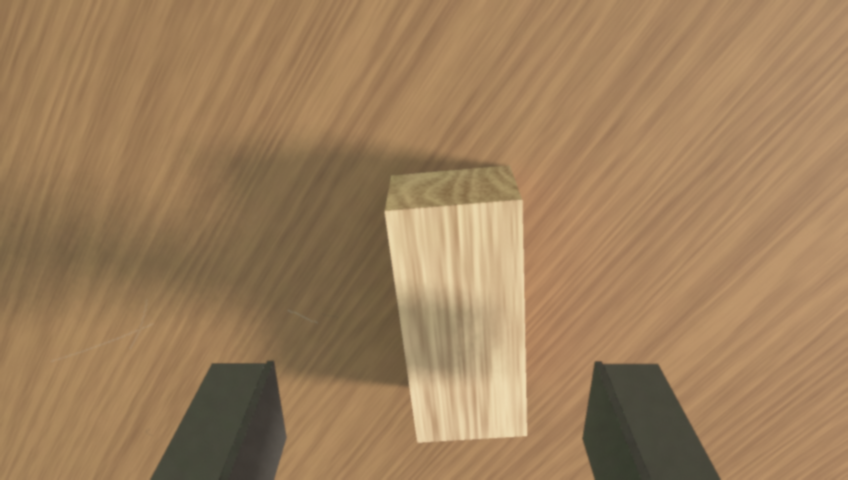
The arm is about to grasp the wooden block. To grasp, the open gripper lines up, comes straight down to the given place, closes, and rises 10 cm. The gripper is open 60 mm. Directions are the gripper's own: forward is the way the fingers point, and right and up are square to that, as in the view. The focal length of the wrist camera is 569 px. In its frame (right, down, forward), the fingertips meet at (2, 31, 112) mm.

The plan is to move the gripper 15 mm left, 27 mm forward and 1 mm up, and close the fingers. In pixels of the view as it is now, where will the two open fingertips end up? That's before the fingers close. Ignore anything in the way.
(242, 316) and (495, 316)

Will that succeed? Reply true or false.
false

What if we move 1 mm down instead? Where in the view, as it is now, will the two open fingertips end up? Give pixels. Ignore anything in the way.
(281, 403) and (586, 404)

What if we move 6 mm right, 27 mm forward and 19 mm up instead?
(324, 252) and (594, 251)

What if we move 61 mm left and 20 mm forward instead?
(36, 337) and (296, 337)
